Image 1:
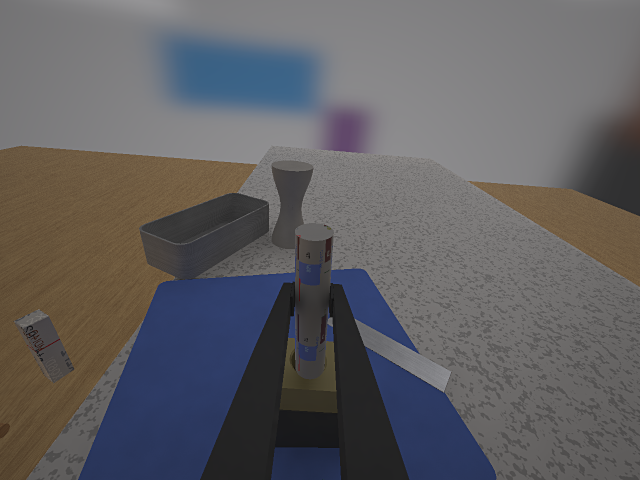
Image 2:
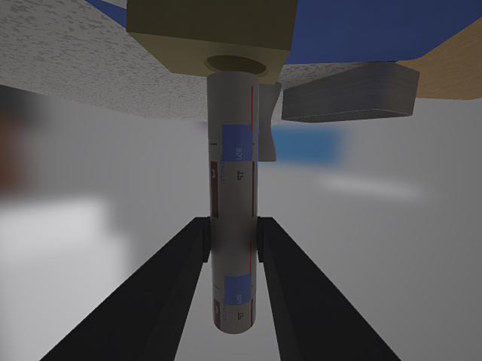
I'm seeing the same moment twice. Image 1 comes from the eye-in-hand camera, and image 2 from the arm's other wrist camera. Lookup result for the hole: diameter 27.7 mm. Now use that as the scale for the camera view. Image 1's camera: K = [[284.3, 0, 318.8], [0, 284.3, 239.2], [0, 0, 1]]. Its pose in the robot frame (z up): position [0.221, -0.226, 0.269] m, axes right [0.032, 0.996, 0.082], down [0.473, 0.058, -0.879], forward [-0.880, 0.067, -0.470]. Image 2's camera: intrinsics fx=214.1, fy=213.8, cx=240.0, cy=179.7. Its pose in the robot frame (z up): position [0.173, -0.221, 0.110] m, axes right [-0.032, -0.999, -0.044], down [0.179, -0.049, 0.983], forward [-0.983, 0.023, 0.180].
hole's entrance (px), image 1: [308, 359]
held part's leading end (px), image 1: [309, 366]
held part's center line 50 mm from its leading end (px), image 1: [311, 316]
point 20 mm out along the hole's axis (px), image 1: [312, 342]
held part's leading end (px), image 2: [233, 79]
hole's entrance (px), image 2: [236, 68]
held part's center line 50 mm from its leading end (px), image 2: [233, 195]
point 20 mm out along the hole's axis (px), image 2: [231, 112]
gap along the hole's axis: 8.1 mm
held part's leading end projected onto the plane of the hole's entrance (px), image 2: [235, 58]
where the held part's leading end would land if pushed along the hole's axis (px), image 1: [308, 373]

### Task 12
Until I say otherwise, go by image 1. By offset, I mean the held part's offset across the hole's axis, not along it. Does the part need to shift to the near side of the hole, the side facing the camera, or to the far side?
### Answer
far

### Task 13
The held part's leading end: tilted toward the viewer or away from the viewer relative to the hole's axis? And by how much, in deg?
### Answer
away, 1.4°

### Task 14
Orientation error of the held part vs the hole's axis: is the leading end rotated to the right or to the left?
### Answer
right

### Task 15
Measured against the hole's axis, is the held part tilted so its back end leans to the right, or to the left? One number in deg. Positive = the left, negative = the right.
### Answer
6.7
